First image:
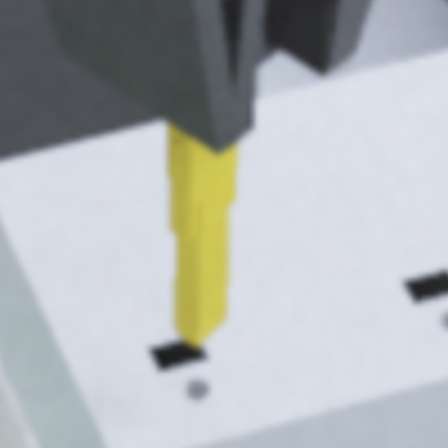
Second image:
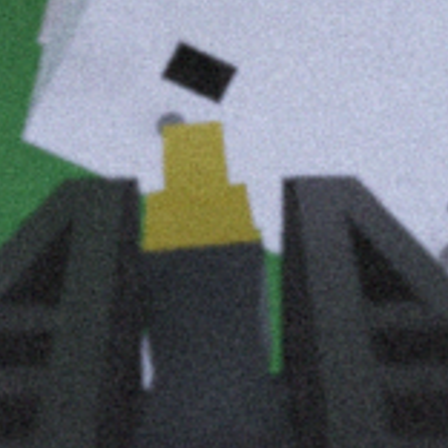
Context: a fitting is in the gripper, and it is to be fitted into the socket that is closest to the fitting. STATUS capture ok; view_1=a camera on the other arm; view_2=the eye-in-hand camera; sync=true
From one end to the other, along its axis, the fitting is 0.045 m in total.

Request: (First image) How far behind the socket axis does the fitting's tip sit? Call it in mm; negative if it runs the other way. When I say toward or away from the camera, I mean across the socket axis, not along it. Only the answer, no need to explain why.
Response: -2

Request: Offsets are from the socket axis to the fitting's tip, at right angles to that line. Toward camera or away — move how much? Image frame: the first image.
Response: 2 mm away from the camera.

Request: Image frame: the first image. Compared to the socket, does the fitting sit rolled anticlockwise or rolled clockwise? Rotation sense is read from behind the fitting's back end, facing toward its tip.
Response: Anticlockwise

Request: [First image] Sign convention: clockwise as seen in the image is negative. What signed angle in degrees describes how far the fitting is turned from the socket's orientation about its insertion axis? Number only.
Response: 31.3

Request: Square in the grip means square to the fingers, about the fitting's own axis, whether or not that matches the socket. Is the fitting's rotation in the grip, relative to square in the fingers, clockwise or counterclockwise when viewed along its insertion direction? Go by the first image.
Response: Counterclockwise

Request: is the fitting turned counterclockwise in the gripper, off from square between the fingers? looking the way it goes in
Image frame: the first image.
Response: yes

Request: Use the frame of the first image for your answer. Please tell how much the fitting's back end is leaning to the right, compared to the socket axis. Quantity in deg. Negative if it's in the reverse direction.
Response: -1.0

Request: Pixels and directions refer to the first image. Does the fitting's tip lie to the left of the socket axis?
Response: No

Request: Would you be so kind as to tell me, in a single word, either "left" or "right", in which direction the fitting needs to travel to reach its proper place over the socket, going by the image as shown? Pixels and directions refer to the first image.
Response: left

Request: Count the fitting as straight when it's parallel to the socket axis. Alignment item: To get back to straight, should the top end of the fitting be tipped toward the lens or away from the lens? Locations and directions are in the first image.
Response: The top end should be tipped 3.1° toward the lens.

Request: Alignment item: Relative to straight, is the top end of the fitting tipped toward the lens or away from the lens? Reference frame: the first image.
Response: The top end is tipped 3.1° away from the lens.

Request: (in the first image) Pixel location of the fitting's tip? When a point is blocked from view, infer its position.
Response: (201, 331)

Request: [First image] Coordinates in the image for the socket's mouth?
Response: (178, 353)

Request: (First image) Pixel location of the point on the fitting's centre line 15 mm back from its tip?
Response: (203, 181)

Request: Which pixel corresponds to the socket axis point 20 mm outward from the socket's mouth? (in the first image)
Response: (183, 167)

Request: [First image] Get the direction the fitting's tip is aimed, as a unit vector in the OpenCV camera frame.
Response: [0.02, 0.60, 0.80]

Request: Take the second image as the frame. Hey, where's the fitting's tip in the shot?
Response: (193, 136)

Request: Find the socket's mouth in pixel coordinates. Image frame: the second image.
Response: (199, 72)

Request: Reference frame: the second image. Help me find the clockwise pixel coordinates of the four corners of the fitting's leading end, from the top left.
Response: (168, 125), (215, 120), (217, 148), (171, 152)

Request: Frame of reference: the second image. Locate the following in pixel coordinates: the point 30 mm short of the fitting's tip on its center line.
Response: (208, 338)

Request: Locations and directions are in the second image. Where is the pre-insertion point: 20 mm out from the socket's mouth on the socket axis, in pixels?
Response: (199, 194)

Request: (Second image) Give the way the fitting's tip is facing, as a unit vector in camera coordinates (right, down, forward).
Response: [-0.03, -0.35, 0.94]

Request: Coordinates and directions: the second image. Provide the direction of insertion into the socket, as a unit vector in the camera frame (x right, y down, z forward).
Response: [0.00, -0.40, 0.92]

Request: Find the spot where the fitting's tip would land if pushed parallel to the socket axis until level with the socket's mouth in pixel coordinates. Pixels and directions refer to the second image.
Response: (193, 109)

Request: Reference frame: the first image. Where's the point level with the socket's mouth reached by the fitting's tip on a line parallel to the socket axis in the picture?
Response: (199, 373)
